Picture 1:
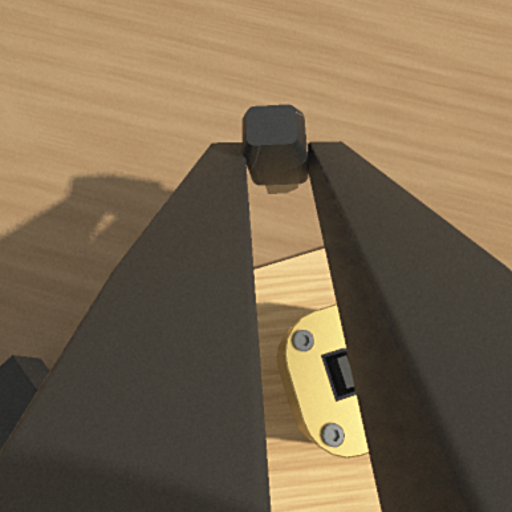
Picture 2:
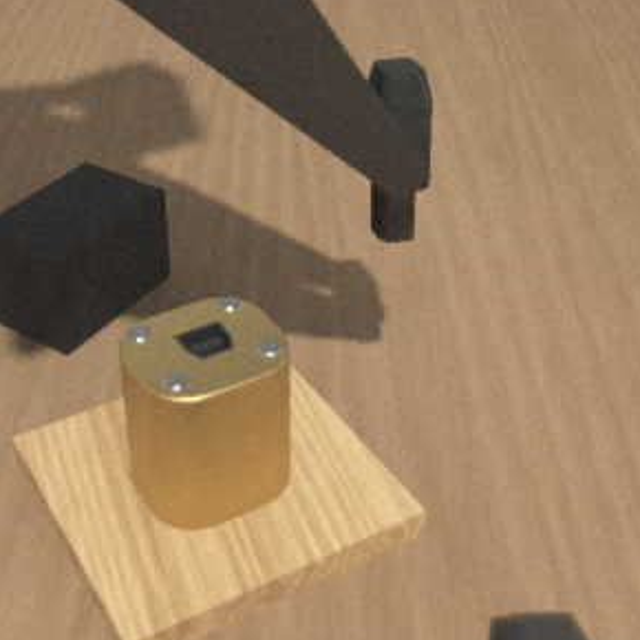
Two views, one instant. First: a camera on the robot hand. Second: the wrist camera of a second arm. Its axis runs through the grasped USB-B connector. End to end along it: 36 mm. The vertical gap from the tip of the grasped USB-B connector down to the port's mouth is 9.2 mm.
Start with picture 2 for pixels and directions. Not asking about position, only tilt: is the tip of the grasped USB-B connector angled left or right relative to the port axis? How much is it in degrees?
right, 1°
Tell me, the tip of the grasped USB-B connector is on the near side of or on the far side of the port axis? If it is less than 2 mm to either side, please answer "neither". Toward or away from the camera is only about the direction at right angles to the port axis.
far side
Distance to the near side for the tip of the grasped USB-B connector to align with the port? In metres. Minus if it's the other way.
0.0244
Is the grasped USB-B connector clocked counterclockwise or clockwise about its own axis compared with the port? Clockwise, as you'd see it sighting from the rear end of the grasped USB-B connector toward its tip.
clockwise
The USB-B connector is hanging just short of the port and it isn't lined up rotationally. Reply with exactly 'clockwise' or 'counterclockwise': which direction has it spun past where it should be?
clockwise
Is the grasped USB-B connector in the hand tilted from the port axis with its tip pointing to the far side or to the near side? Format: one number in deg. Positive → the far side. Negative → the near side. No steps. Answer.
-7
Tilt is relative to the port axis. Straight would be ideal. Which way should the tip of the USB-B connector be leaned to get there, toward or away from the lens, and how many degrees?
Away from the lens, 7°
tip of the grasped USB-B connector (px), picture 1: (282, 177)
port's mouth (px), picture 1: (347, 371)
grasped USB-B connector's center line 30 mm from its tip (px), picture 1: (273, 135)
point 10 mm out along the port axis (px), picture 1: (354, 371)
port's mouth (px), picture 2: (206, 341)
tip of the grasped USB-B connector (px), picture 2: (394, 235)
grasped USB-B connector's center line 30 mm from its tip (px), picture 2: (398, 96)
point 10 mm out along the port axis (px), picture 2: (204, 299)
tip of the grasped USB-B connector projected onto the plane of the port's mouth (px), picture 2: (392, 272)
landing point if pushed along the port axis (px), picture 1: (280, 187)
